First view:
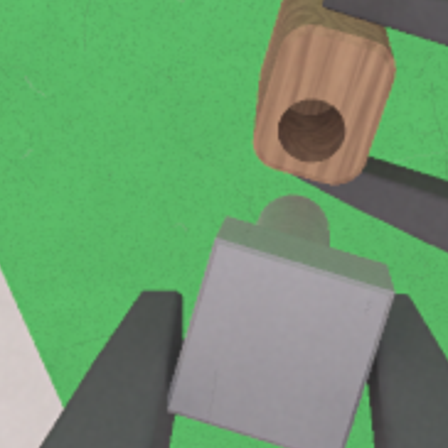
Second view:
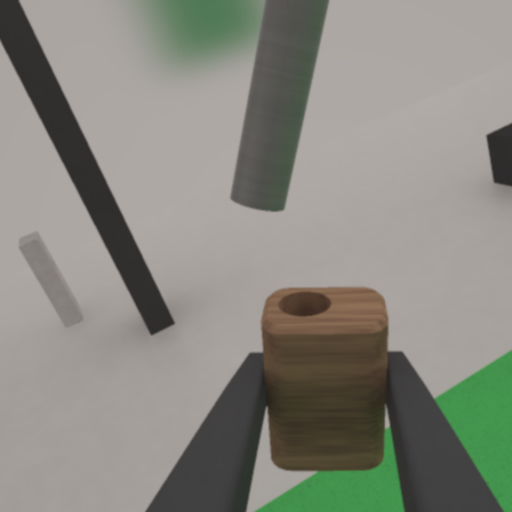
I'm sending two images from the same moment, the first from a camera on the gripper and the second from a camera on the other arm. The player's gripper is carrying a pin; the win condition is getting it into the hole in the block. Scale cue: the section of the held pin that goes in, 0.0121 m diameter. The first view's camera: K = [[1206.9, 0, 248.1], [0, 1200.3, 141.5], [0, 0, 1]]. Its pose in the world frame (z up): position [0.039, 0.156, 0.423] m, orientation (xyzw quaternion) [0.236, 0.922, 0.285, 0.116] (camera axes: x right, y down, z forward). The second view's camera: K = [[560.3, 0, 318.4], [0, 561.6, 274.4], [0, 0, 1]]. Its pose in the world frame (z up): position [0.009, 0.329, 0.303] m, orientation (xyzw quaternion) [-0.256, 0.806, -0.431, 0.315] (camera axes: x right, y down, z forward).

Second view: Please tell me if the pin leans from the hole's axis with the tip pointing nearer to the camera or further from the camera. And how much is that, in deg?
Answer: Nearer, 4°

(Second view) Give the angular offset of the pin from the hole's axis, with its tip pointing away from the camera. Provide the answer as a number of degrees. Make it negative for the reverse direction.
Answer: -4

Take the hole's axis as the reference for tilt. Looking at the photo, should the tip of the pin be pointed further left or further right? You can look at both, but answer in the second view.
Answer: It should be pointed further right.

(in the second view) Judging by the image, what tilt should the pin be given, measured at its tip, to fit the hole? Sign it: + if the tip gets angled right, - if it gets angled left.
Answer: 15°

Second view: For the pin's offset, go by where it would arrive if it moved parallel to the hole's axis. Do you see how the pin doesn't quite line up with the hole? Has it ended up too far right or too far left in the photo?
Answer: It's ended up too far left.

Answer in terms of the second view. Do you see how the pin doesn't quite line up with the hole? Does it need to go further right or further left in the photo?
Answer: It needs to go further right.

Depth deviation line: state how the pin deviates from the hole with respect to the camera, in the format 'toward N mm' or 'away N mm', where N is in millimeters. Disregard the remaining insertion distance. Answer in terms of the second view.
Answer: away 2 mm
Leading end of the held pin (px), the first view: (292, 230)
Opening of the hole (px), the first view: (311, 131)
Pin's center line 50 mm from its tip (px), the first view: (284, 295)
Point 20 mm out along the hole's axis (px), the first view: (312, 171)
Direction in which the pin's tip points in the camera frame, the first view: [0.06, -0.09, 0.99]
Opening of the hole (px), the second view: (304, 303)
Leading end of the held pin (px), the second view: (257, 202)
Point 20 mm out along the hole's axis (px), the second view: (301, 222)
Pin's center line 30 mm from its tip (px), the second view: (286, 58)
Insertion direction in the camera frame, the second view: [0.02, 0.91, 0.42]
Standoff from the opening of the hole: 24 mm
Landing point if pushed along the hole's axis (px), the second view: (264, 302)
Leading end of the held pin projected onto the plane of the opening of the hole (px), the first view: (293, 175)
